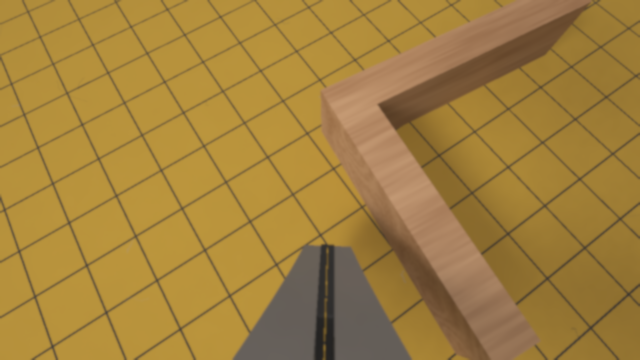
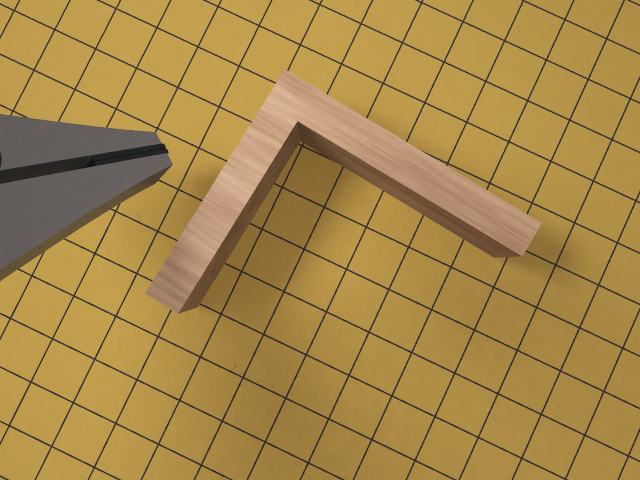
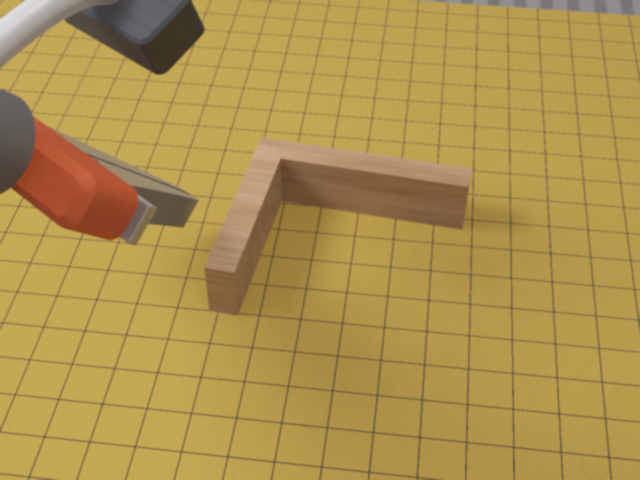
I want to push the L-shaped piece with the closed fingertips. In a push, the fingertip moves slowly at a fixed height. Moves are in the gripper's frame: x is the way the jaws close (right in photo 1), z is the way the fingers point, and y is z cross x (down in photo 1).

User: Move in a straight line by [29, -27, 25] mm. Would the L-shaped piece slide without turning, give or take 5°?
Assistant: Yes.

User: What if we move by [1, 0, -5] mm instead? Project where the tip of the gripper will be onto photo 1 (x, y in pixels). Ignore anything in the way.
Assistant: [329, 275]
